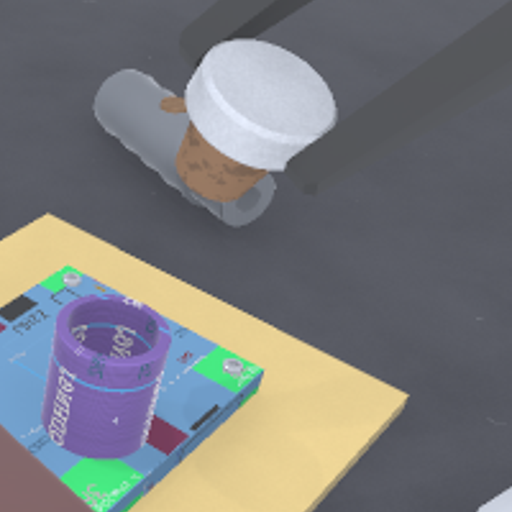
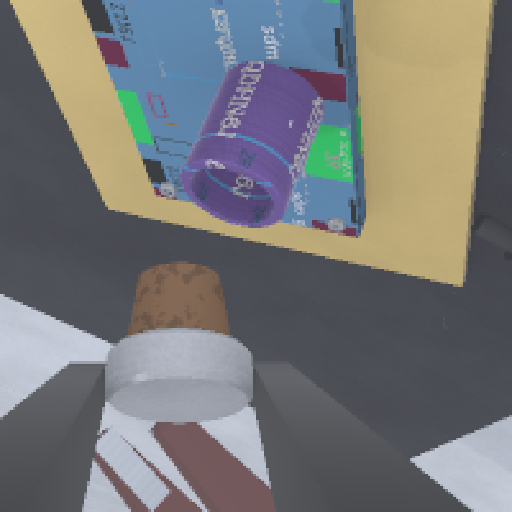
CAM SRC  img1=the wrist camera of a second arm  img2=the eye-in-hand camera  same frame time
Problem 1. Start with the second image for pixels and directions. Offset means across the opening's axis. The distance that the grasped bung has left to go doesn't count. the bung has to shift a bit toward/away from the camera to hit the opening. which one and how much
away, 18.5 mm

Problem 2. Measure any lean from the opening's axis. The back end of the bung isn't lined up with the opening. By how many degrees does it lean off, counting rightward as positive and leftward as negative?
+20.7°

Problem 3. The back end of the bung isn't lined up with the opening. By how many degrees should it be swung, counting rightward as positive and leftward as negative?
-20.7°

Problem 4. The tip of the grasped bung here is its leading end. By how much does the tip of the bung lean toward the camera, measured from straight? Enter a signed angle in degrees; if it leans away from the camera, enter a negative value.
-3.6°

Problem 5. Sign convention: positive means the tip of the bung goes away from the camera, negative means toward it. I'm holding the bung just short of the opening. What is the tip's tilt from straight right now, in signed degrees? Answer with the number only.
3.6

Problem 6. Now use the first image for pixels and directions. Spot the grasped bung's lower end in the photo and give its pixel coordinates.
x=211, y=172

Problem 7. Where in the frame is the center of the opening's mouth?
x=113, y=327

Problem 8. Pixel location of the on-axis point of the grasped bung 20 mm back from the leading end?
x=263, y=99

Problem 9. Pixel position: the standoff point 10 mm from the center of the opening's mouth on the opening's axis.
x=121, y=288

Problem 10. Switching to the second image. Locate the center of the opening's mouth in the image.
x=231, y=195

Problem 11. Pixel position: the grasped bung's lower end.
x=179, y=281

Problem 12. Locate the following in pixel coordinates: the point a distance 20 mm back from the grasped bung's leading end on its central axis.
x=179, y=384

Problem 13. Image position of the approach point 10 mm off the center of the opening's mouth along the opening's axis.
x=215, y=234

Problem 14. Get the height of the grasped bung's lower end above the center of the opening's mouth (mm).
31.4 mm

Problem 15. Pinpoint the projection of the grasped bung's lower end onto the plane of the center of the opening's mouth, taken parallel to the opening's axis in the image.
x=237, y=145

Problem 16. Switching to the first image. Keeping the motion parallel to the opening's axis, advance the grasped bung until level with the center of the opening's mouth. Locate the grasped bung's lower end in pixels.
x=179, y=300

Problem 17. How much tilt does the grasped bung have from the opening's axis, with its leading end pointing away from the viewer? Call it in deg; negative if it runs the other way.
+13.6

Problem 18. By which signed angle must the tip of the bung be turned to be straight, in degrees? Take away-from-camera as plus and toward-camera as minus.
-13.6°

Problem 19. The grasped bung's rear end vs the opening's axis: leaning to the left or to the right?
Right

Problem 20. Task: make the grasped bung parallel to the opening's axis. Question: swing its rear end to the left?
Yes
